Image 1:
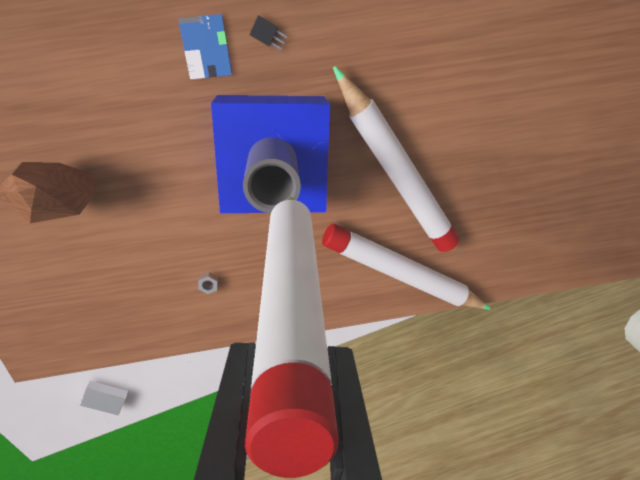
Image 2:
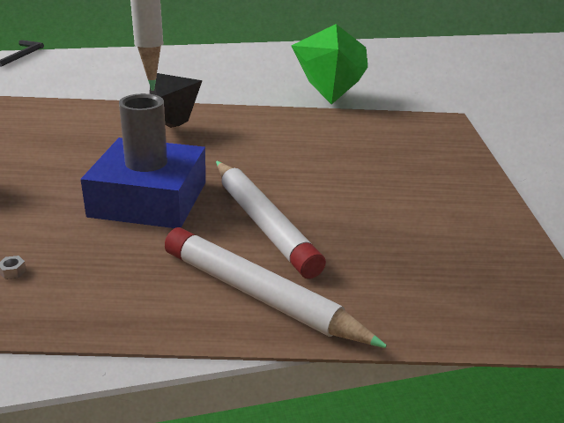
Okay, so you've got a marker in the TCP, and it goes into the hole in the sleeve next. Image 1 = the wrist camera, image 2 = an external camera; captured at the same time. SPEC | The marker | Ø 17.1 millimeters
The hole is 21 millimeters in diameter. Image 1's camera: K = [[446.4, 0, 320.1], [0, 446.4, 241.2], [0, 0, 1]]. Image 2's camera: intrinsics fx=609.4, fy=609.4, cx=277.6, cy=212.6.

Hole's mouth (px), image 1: (271, 186)
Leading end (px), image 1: (290, 197)
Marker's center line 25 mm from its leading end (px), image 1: (290, 215)
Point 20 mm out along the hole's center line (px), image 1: (271, 201)
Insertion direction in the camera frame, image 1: [-0.09, -0.45, 0.89]
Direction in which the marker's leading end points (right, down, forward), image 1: [-0.06, -0.40, 0.91]
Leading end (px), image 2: (152, 90)
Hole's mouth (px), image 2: (141, 101)
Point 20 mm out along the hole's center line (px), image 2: (138, 71)
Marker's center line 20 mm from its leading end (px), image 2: (150, 58)
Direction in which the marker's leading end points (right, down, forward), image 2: [-0.02, 0.88, 0.48]
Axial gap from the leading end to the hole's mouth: 9.2 mm
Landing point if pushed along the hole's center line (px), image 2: (153, 104)
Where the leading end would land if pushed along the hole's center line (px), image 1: (290, 190)

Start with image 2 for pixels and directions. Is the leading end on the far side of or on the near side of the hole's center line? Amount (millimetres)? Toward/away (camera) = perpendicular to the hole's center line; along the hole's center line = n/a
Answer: Near side, 5.3 mm

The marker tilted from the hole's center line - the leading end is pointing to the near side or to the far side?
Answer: Near side

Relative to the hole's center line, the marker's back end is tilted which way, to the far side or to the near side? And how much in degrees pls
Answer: Far side, 3.2°

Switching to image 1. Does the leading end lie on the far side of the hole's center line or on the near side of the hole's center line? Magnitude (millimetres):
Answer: Far side, 2.4 mm
